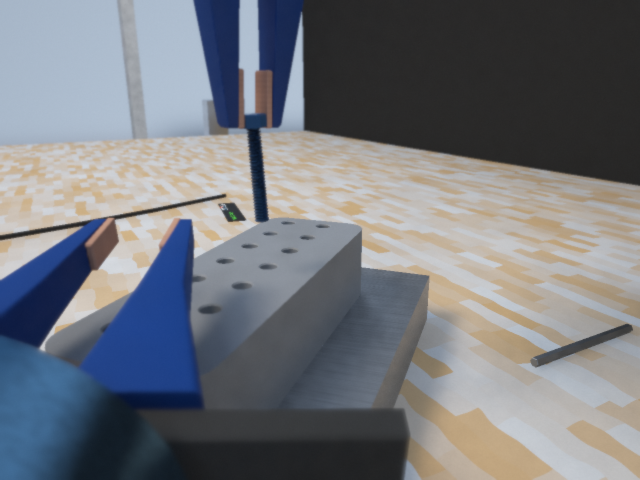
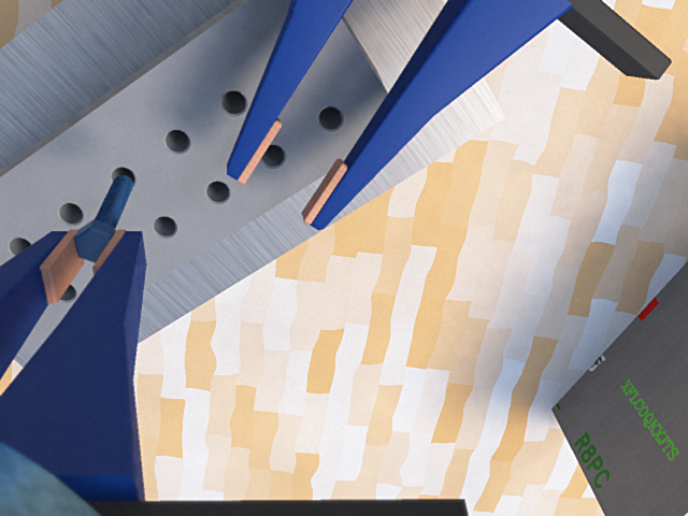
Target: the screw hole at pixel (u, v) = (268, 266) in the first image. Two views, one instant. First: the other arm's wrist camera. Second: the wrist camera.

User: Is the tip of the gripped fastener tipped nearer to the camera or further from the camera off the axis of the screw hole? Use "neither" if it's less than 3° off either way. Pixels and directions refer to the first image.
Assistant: neither
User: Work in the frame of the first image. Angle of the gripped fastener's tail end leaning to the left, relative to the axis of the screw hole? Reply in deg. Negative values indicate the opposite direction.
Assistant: 2.9
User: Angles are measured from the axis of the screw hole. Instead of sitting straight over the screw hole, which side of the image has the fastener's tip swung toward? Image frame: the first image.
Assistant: Right
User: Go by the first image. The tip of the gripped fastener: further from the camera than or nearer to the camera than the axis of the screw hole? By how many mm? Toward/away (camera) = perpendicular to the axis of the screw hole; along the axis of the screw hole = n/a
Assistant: 7.7 mm nearer
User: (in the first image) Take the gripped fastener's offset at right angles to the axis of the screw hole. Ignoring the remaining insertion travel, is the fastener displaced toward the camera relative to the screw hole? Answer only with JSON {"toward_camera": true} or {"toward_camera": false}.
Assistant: {"toward_camera": true}
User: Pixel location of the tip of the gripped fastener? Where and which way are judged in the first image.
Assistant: (262, 220)
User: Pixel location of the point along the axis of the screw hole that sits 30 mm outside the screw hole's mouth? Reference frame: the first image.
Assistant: (265, 185)
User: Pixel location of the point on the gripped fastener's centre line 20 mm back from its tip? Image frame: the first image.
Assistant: (256, 162)
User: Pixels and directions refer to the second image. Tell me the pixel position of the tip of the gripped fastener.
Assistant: (123, 183)
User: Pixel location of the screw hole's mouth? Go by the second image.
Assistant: (122, 178)
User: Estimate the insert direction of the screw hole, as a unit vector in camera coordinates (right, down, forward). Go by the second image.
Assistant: [-0.06, -0.46, 0.89]
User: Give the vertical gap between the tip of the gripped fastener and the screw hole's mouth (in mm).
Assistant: 19.5
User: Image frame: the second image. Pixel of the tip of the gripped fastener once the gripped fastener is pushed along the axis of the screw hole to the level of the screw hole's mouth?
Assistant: (139, 158)
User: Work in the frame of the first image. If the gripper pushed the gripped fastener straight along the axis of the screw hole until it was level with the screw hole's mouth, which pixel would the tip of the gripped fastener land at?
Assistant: (264, 273)
